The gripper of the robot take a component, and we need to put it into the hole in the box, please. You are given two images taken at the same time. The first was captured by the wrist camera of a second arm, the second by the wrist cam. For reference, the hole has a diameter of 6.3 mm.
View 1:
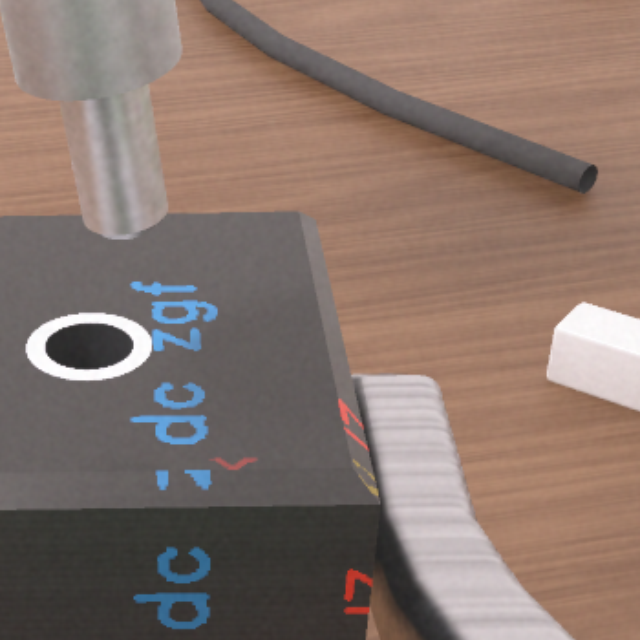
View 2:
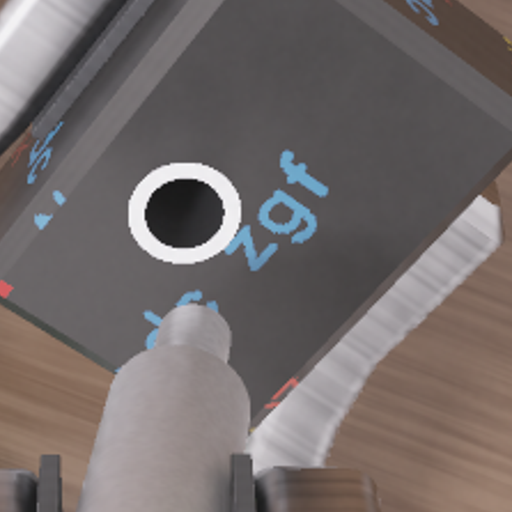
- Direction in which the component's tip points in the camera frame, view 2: [0.16, -0.58, 0.80]
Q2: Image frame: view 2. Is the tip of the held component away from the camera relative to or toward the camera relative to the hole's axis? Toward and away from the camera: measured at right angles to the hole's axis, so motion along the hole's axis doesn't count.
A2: Away
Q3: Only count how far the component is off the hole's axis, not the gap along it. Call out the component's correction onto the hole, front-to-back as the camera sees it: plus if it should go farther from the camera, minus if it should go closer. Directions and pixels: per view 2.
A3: -4.0 mm
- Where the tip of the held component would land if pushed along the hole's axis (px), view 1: (130, 367)
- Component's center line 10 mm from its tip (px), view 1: (101, 78)
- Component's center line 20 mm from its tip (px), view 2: (163, 478)
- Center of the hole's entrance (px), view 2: (184, 213)
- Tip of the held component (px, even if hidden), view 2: (195, 331)
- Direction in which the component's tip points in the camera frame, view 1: [0.16, 0.77, 0.61]
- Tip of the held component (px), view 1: (127, 224)
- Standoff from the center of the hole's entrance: 10.9 mm
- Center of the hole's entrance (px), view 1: (89, 346)
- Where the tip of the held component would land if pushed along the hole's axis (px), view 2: (191, 258)
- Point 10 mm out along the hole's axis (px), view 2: (187, 279)
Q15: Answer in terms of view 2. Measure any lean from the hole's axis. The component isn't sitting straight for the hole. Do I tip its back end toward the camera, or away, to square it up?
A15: Away
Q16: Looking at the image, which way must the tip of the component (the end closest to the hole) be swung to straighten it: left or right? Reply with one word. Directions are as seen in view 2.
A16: left
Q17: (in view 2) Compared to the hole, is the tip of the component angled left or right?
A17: Right.
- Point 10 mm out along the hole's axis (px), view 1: (84, 217)
